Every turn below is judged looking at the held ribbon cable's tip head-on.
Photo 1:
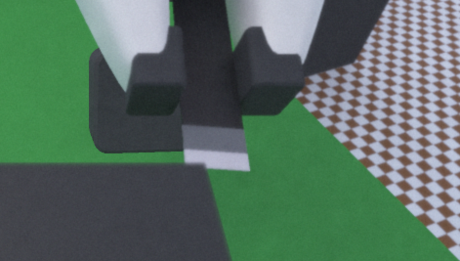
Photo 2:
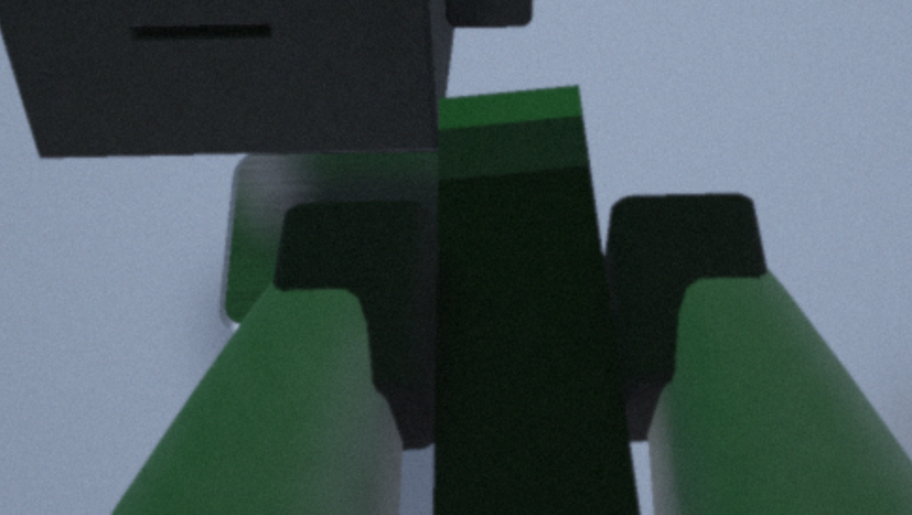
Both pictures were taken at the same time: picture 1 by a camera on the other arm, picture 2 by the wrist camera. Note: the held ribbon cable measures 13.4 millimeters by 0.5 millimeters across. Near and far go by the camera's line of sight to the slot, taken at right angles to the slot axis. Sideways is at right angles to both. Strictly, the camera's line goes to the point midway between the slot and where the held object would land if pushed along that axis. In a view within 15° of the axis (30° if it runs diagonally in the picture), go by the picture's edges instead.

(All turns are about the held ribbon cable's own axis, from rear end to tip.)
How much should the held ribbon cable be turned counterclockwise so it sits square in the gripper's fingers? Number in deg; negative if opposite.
3.9
